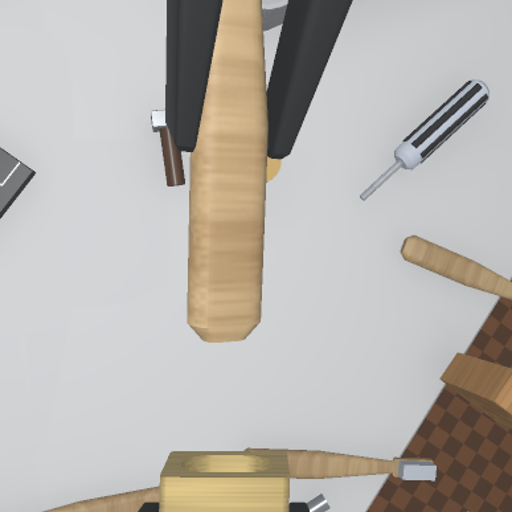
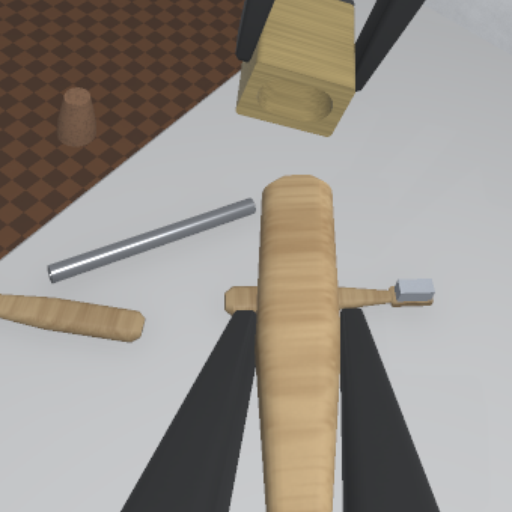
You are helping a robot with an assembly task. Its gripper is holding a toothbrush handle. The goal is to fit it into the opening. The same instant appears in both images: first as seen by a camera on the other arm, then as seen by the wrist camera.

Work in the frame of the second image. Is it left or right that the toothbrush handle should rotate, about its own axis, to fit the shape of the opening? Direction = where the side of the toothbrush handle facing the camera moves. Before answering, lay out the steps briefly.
Across its leading end, its midline runs from x=276, y=184 to x=317, y=182
Matched to the opening, that would run from x=277, y=178 to x=316, y=188
So it's rolled about 21° left
=> right
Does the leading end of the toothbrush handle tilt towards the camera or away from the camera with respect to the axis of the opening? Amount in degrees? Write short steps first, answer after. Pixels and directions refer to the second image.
If it were straight, the toothbrush handle would be seen about 51° from end-on
It's seen about 41° from end-on
Its rear end leans 51 - 41 = 10° towards the camera, so its leading end points away from the camera
=> away, 10°
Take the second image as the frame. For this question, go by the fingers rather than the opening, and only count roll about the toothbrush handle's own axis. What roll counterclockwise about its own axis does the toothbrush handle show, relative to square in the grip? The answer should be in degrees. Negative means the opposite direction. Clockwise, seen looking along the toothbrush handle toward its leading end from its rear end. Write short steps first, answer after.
Across its leading end, its midline runs from x=276, y=184 to x=317, y=182
Square in the fingers, that would run from x=276, y=184 to x=317, y=182
So it's rolled about 0°
=> 0
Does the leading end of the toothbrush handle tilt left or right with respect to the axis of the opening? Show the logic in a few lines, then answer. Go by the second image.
Leading end at x=297, y=183
50 mm back along its center line: x=298, y=358
If it were straight, that would be at x=286, y=383
The difference has a component of 10.5 px right
At about 5.19 px/mm, that's 10.5 / 5.19 = 2.0 mm
Its rear end leans asin(2.0 / 50) = 2° that way, so its leading end points left
=> left
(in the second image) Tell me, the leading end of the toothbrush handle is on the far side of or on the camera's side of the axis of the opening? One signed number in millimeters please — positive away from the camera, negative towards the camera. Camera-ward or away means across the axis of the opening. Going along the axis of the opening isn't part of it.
-0.7
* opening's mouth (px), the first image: x=227, y=463
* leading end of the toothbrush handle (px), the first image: x=223, y=338
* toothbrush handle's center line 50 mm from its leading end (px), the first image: x=230, y=112
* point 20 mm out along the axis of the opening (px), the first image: x=229, y=375
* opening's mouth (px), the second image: x=295, y=101
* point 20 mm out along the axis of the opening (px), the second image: x=291, y=158
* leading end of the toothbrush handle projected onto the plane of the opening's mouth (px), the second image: x=301, y=99
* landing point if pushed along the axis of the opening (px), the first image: x=220, y=465
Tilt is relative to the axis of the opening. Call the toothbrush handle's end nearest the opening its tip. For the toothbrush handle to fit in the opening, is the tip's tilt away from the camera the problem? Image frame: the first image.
Yes
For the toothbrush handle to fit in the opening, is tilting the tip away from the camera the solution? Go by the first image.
No
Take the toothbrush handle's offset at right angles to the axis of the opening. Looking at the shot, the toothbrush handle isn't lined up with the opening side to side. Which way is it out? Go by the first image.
Left
